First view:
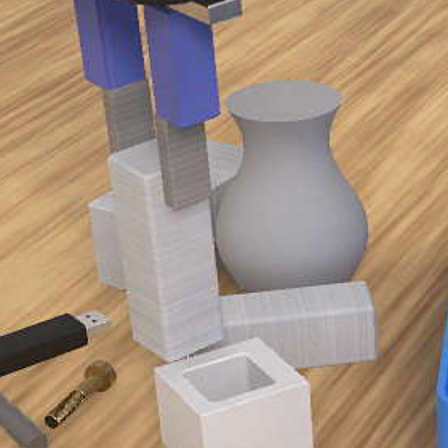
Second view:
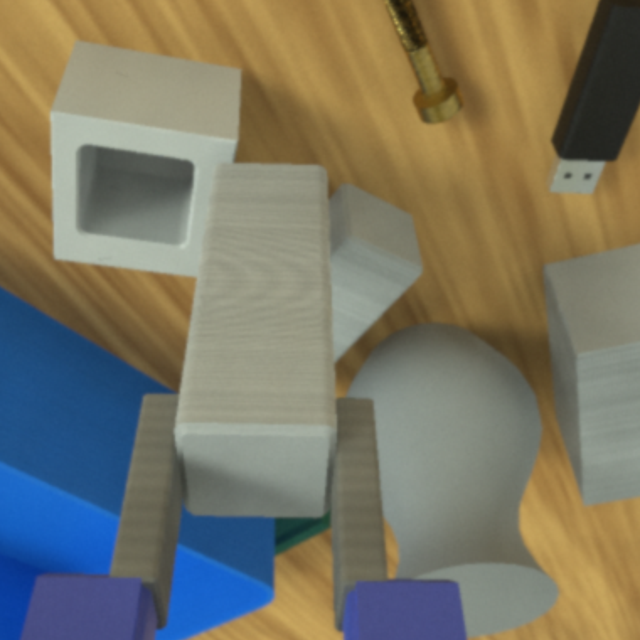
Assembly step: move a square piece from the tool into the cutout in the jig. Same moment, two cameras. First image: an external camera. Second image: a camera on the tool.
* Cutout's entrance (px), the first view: (228, 376)
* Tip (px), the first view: (178, 339)
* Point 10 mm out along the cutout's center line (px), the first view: (226, 351)
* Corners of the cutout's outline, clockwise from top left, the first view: (181, 371), (245, 352), (277, 381), (211, 402)
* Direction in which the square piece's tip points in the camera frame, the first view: [0.03, 0.83, 0.55]
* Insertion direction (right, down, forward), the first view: [0.02, 0.86, 0.51]
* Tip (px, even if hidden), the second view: (270, 207)
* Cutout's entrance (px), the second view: (135, 199)
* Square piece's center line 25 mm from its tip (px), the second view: (266, 280)
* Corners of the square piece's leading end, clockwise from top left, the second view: (218, 164), (321, 167), (317, 247), (222, 245)
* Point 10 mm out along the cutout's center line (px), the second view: (130, 228)
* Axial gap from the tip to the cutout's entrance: 2.5 mm
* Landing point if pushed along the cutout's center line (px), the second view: (270, 201)
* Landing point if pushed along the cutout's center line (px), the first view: (179, 345)
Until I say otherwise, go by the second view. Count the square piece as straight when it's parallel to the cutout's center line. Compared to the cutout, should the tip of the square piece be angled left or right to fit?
Left.
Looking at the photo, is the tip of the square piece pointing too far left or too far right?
It's pointing too far right.
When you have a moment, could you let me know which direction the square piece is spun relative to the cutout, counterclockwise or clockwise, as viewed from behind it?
Counterclockwise
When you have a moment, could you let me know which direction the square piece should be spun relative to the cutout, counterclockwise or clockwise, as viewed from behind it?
Clockwise
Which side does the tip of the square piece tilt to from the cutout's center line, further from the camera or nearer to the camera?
Further
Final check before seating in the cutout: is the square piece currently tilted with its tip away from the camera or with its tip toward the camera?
It is tilted with its tip 2° away from the camera.
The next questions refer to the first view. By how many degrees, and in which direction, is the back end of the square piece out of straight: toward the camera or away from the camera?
3°, toward the camera
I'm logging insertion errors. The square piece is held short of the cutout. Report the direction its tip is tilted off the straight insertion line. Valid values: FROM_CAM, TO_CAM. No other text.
FROM_CAM
